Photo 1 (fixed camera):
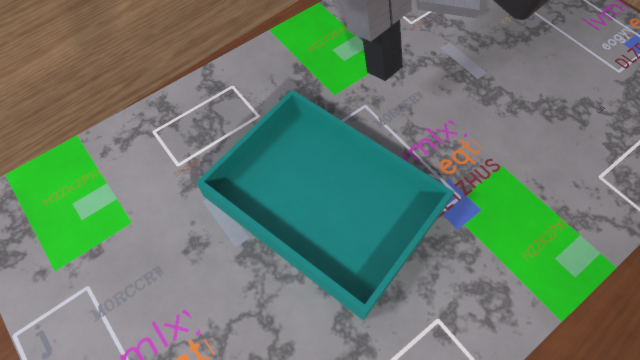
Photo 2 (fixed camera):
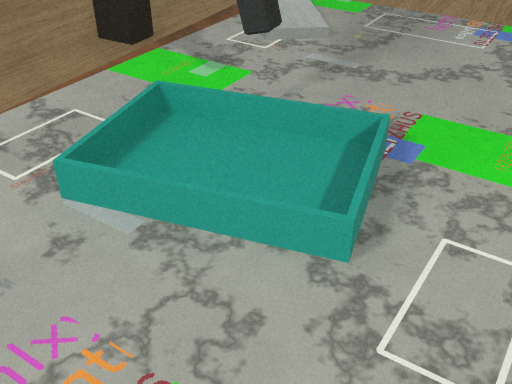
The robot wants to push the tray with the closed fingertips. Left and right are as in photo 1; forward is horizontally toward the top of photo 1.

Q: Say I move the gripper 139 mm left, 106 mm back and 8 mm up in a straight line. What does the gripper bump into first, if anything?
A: Nothing
